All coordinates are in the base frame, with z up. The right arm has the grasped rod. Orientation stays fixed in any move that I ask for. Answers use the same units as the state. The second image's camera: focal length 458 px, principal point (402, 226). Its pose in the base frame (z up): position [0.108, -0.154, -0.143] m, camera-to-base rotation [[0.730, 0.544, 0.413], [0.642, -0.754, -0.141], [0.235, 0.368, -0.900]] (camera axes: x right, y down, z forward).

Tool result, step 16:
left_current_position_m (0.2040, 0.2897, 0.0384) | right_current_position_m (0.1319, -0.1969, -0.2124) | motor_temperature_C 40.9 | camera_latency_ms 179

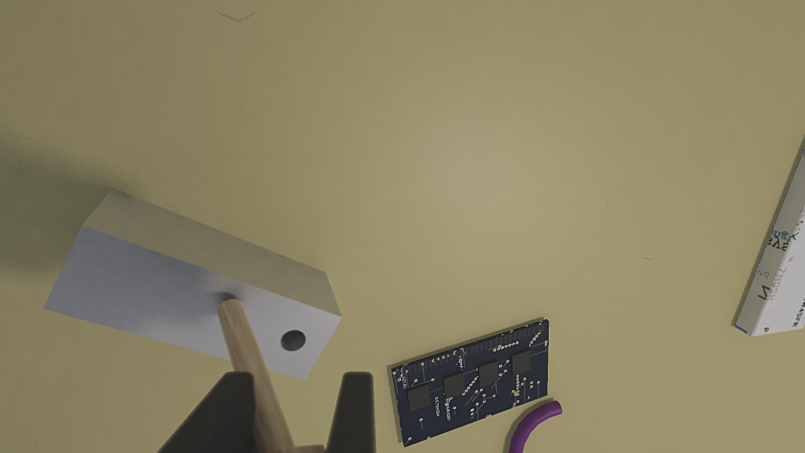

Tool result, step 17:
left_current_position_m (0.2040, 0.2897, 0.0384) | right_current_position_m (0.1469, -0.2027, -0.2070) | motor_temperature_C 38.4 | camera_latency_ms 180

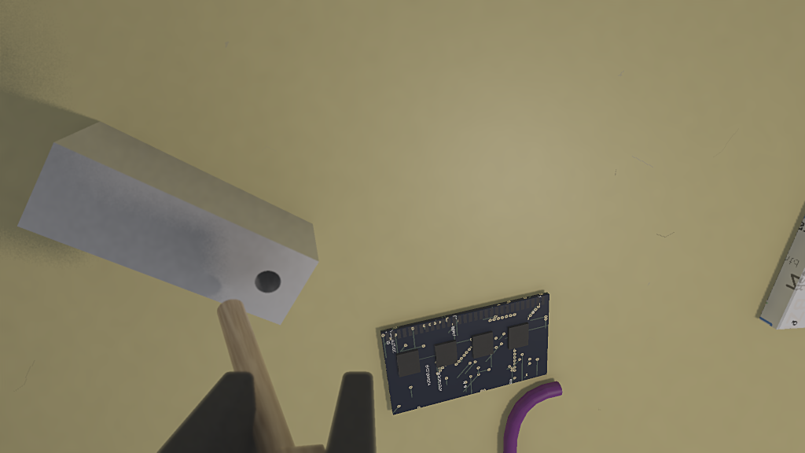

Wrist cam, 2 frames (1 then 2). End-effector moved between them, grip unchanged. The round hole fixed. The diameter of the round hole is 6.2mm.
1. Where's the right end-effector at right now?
(0.1469, -0.2027, -0.2070)
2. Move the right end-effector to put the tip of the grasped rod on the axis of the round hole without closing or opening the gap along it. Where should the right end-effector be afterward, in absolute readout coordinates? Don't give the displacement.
(0.1521, -0.1963, -0.2070)
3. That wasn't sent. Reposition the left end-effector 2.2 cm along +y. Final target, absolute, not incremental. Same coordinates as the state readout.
(0.2040, 0.3117, 0.0384)
